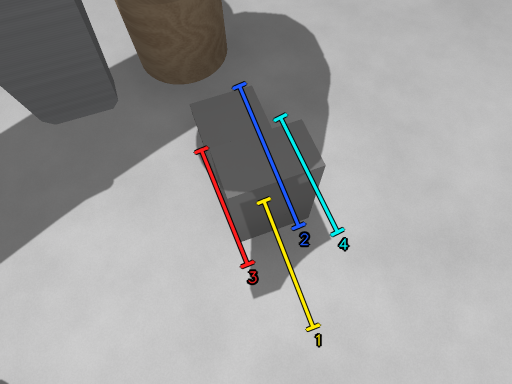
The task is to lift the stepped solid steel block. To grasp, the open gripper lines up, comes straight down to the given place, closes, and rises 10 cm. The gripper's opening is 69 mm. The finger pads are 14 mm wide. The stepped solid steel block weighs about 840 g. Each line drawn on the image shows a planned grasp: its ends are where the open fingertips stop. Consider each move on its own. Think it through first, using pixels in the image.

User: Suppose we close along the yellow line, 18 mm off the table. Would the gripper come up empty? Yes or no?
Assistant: Open fingertips: (263, 201) and (313, 327)
Way in: a finger hits the stepped solid steel block at (248, 155).
Answer: Yes

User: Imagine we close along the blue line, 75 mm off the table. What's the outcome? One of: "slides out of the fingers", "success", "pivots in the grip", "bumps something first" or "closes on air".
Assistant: Open fingertips: (239, 85) and (298, 226)
Way in: clear.
Between the pads: nothing. They close 11 mm short of it.
Answer: closes on air
